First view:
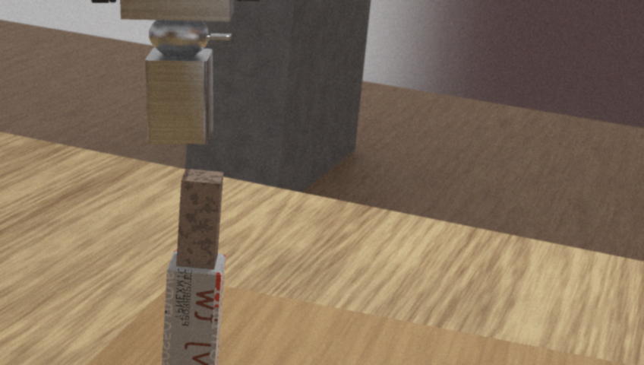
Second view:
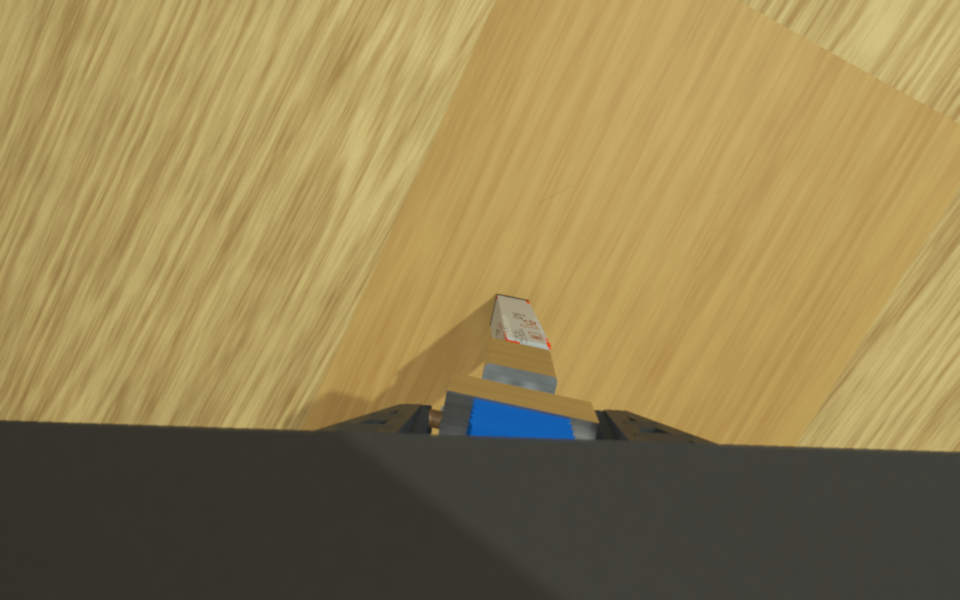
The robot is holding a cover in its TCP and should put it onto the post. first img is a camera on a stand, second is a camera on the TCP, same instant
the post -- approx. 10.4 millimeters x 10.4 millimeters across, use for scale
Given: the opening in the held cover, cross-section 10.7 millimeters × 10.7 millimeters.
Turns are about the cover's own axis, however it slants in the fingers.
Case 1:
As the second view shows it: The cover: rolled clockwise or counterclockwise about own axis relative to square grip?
Clockwise

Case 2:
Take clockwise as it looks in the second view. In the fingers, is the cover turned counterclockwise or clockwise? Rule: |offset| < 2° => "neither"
Clockwise
